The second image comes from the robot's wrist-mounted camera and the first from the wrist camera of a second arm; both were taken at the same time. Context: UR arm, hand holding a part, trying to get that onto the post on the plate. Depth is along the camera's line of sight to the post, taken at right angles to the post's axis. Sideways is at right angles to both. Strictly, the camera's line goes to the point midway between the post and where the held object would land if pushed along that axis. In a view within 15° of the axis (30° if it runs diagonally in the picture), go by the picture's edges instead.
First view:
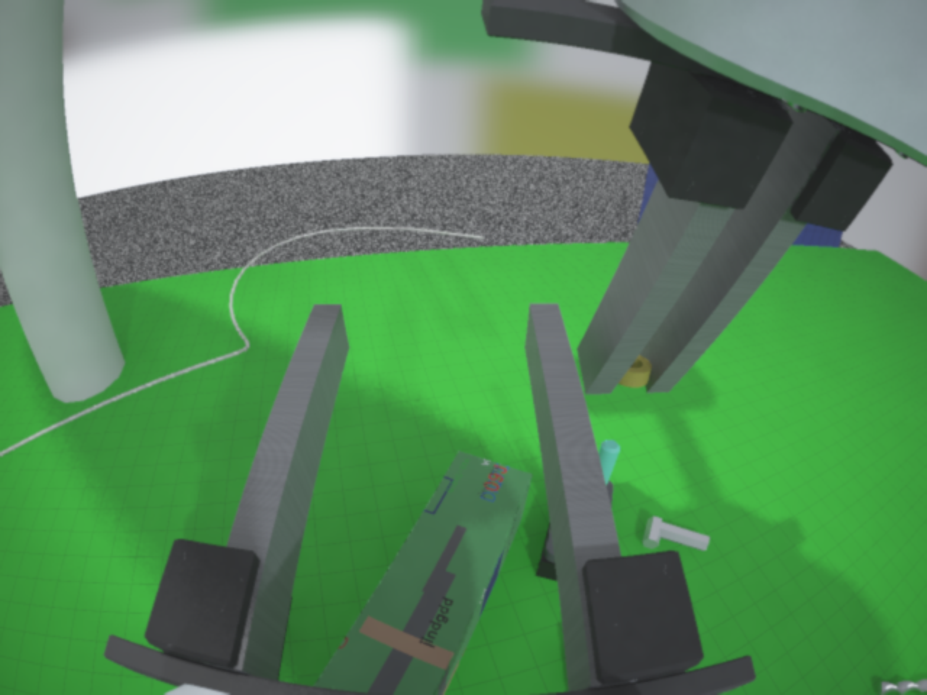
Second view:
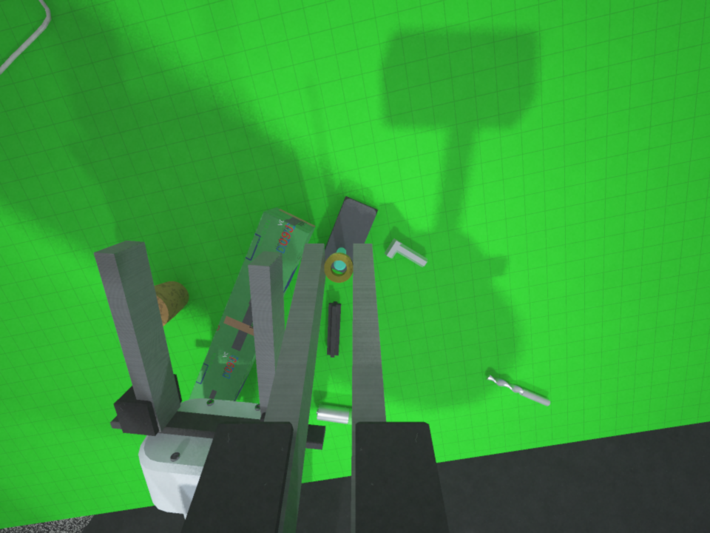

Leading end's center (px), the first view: (627, 376)
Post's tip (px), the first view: (611, 444)
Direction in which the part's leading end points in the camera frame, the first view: [-0.05, 0.89, 0.46]
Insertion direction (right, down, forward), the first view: [-0.08, 0.88, 0.47]
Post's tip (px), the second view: (339, 264)
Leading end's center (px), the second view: (339, 266)
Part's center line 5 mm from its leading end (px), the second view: (338, 268)
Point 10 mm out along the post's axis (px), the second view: (339, 267)
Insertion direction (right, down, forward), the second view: [-0.03, -0.19, 0.98]
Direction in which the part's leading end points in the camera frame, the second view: [0.00, -0.18, 0.98]
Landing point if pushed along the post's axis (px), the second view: (340, 257)
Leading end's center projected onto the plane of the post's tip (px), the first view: (608, 436)

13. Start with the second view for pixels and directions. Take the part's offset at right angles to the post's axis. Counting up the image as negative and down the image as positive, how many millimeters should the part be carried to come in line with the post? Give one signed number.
+4.5 mm

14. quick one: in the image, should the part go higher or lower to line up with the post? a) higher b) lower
b
